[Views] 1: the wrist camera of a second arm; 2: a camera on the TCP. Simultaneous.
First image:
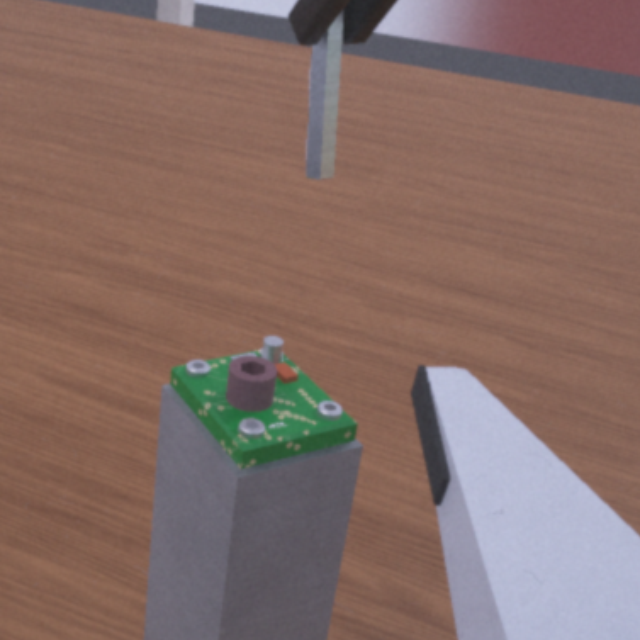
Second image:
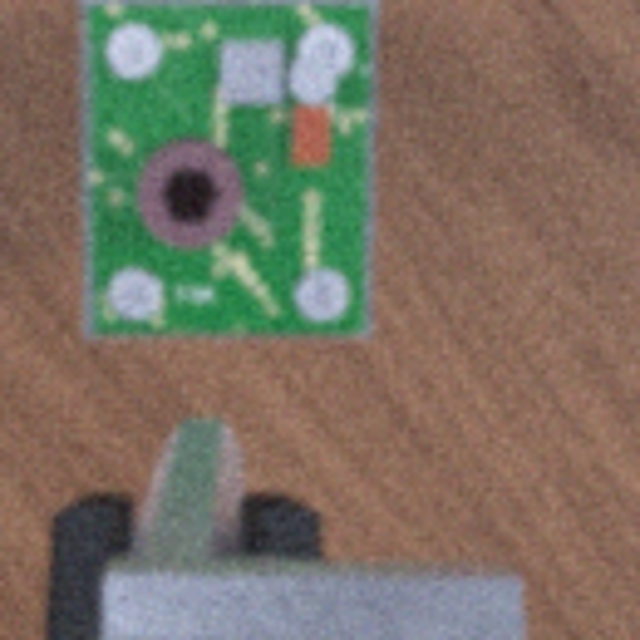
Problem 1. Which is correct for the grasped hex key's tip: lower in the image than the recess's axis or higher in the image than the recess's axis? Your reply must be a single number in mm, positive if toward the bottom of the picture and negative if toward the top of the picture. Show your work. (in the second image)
Tip at [202, 454], recess at [190, 196]
Gap along the axis ≈ 58.7 mm
Pushed straight in, it lands at [203, 319]
Its miss has a component of 122.6 px toward the bottom of the picture
Scale that way ≈ 8.25 px/mm
Offset = 122.6 / 8.25 = 14.9 mm
So: 14.9
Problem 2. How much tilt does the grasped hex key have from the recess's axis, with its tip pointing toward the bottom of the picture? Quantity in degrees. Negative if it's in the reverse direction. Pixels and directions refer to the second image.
6
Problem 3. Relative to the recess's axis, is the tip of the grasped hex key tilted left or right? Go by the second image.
right
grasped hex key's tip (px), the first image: [319, 176]
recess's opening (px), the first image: [253, 368]
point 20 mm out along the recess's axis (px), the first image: [261, 300]
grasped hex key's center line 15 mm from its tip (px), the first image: [322, 109]
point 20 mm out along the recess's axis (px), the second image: [188, 219]
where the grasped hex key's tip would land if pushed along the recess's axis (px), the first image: [288, 396]
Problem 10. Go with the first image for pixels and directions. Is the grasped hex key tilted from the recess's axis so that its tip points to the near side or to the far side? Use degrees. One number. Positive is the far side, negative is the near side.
-4
